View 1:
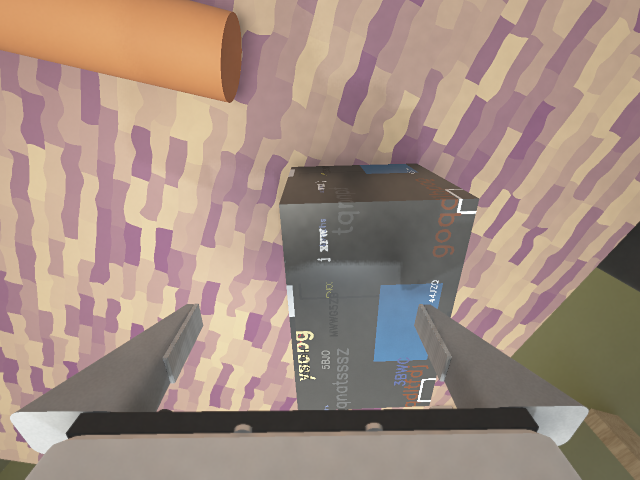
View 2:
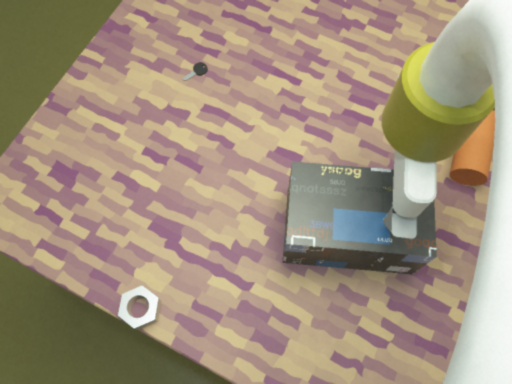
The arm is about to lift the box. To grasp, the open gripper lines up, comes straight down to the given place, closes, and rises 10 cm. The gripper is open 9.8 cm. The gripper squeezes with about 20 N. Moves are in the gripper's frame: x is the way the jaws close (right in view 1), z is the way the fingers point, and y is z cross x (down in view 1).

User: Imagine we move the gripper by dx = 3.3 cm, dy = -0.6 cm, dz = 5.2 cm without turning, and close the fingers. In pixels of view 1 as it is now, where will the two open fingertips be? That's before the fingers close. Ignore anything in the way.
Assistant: (285, 248) and (442, 249)

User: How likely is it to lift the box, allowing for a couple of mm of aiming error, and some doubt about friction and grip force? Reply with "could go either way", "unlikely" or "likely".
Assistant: likely

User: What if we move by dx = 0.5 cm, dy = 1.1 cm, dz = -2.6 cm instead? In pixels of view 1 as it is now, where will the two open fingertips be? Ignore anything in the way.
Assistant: (193, 384) and (445, 382)

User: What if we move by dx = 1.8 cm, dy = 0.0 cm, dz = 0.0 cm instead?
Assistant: (242, 314) and (454, 314)

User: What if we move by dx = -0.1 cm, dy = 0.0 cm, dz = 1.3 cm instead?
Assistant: (209, 295) and (405, 296)

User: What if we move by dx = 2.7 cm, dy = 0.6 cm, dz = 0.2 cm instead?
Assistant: (262, 321) and (468, 321)

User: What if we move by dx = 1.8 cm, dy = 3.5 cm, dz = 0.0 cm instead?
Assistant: (248, 368) and (438, 367)

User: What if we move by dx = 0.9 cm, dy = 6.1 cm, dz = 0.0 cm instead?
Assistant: (237, 401) and (413, 399)

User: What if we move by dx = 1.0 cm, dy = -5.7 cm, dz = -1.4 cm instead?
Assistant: (187, 204) and (489, 208)
